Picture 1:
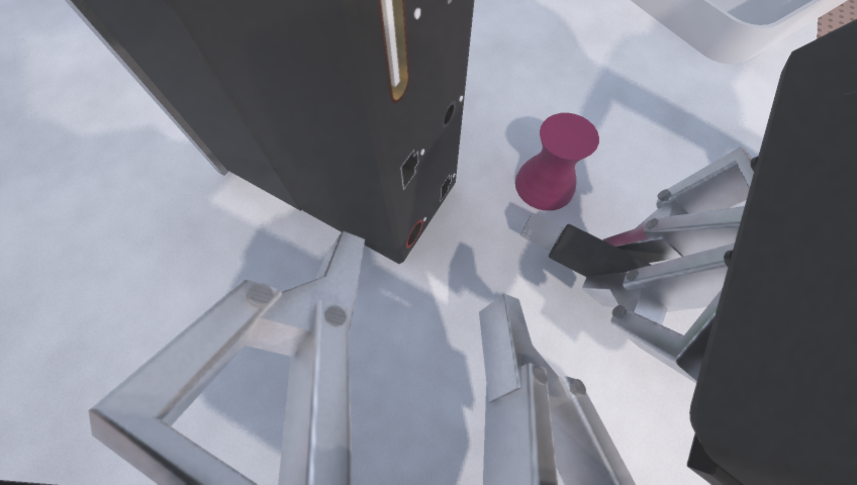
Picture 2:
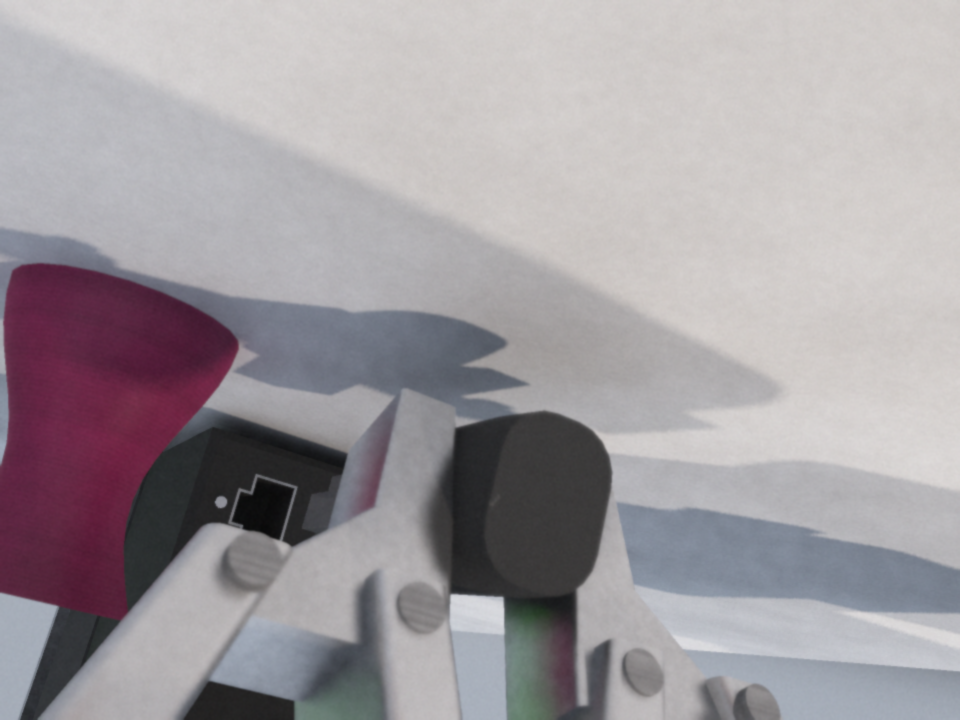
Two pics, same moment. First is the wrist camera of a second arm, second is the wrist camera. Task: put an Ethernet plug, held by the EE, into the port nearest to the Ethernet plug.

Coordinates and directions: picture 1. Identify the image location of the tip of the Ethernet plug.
(525, 224)
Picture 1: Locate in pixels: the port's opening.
(444, 188)
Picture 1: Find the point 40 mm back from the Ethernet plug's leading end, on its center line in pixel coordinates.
(613, 268)
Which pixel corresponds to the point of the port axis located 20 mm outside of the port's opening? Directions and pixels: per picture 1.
(482, 207)
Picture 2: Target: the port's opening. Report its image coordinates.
(266, 515)
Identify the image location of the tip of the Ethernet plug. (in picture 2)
(341, 522)
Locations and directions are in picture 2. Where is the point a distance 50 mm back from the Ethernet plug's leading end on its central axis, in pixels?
(523, 504)
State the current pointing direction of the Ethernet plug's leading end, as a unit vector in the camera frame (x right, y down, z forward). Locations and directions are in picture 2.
[-0.49, 0.17, 0.86]
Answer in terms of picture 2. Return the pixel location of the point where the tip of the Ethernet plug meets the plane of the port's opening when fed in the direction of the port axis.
(261, 531)
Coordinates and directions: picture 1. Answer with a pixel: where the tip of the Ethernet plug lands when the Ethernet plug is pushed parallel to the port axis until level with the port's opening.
(445, 184)
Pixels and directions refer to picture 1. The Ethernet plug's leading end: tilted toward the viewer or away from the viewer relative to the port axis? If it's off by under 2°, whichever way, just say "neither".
neither
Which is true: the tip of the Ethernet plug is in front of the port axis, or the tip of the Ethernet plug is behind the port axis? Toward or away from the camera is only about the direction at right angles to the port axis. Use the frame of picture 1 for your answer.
in front
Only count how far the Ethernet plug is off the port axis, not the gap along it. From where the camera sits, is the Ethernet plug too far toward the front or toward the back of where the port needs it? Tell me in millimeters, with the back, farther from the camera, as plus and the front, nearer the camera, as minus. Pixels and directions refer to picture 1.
-3 mm
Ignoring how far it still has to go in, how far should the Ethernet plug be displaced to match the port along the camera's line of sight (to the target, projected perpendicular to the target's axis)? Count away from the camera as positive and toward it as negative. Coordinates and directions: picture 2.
+1 mm
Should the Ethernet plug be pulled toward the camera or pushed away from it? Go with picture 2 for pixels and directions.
pushed
